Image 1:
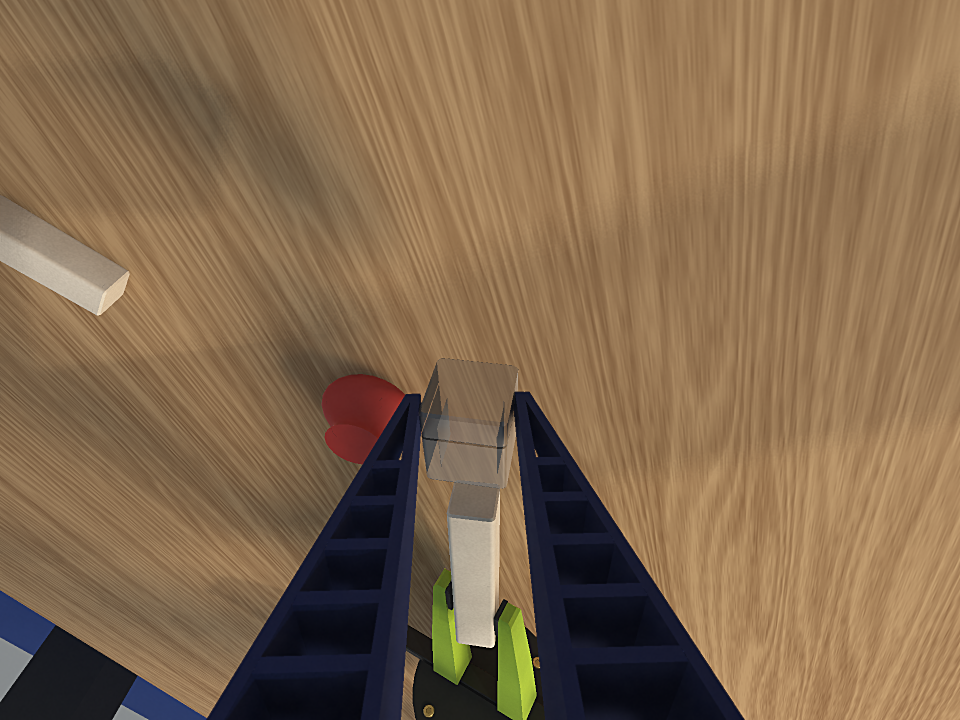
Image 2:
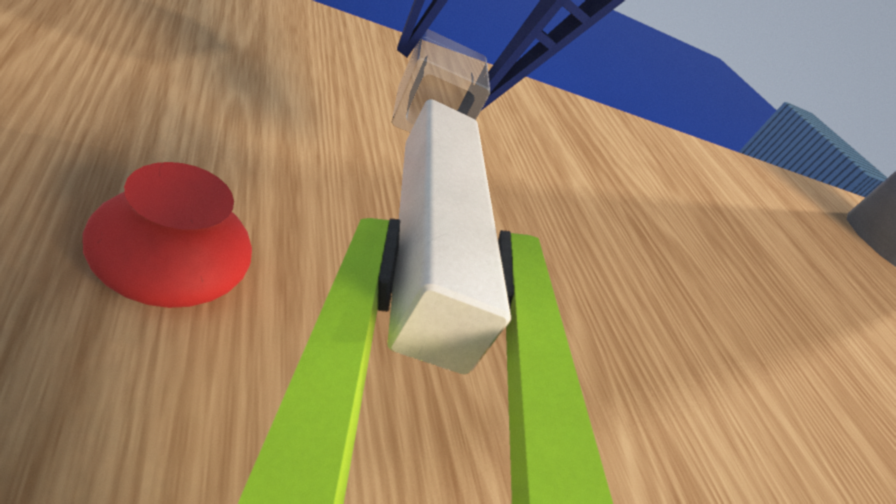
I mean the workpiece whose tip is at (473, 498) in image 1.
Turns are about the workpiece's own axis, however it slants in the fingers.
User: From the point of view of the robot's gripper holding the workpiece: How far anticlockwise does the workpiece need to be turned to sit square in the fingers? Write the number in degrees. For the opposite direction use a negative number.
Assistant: 21

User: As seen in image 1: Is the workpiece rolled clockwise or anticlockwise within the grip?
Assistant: Anticlockwise

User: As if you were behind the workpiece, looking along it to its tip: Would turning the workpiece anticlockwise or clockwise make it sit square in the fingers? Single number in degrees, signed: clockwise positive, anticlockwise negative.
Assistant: -21
